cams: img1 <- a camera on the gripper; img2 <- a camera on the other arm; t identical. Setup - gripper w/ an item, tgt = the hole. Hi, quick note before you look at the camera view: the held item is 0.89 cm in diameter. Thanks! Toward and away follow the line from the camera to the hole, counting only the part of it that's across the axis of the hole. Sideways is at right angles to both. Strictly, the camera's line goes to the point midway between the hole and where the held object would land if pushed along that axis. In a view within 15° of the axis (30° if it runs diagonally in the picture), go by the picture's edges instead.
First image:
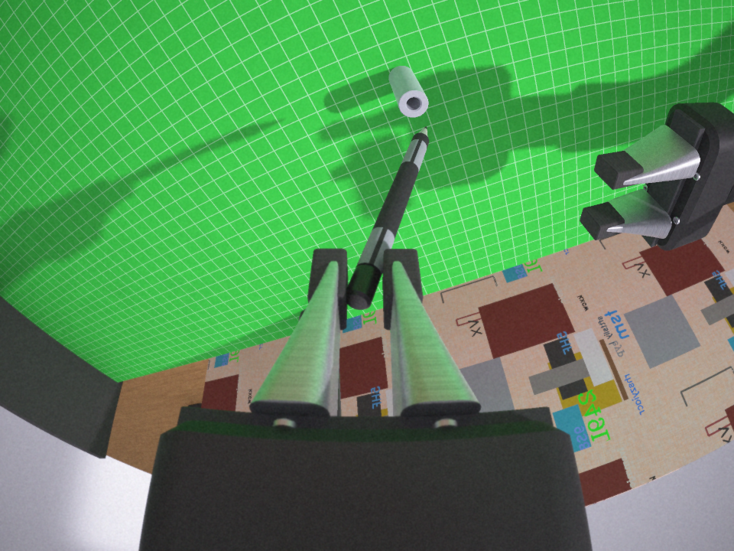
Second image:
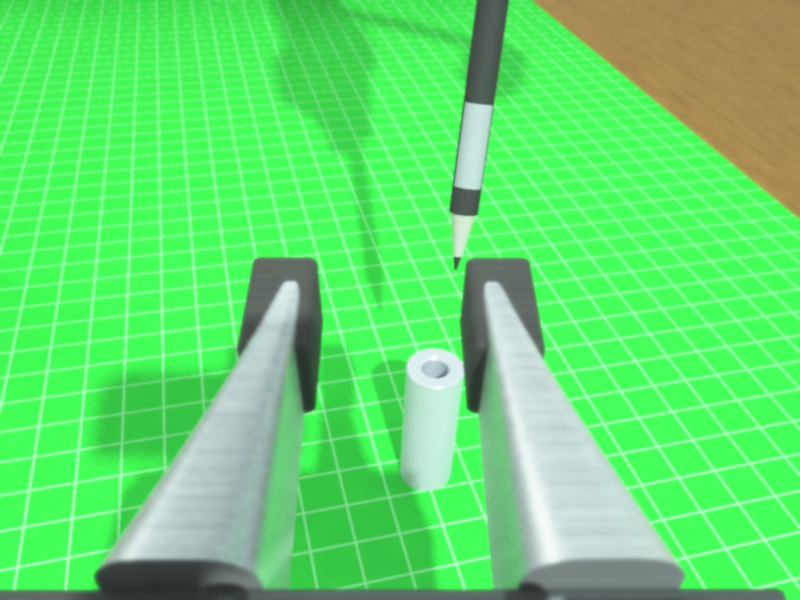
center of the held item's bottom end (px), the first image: [426, 127]
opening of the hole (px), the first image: [413, 104]
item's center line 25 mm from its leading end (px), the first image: [418, 146]
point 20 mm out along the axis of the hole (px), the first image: [419, 116]
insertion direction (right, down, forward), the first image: [-0.08, -0.73, 0.68]
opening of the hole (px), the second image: [435, 367]
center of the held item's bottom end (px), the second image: [455, 269]
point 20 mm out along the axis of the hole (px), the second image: [439, 323]
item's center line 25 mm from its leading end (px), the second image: [466, 190]
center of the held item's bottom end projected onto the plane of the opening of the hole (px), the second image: [445, 367]
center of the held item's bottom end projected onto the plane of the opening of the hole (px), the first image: [413, 99]
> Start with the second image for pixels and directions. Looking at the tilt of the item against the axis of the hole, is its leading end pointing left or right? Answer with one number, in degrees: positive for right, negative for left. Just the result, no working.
-1.9
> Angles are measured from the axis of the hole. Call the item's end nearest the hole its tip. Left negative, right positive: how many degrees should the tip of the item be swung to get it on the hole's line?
1.9°
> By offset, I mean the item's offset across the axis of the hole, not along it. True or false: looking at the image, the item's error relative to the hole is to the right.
True
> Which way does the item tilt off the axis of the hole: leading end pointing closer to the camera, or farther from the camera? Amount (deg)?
19.9° closer
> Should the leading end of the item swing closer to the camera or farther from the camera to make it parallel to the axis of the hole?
farther
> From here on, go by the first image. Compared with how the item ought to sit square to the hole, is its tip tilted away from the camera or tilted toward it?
Away from the camera
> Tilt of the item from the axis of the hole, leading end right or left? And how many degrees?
17.3° right
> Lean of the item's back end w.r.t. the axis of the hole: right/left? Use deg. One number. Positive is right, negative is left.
-17.3
